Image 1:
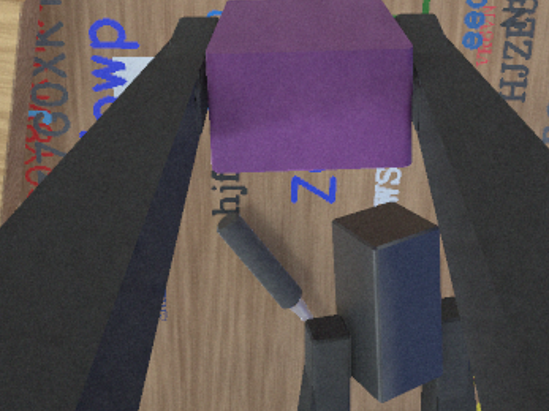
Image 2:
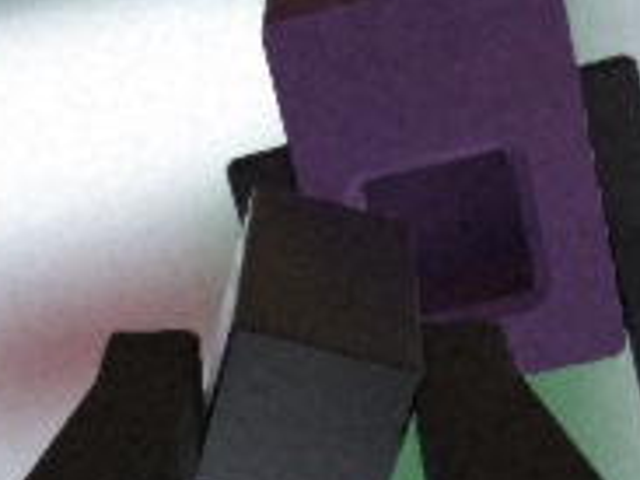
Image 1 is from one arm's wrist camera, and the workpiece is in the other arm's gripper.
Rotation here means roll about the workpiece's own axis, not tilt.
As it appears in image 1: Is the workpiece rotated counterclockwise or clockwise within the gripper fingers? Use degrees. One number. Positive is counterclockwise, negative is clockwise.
+16.5
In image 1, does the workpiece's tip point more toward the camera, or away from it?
toward
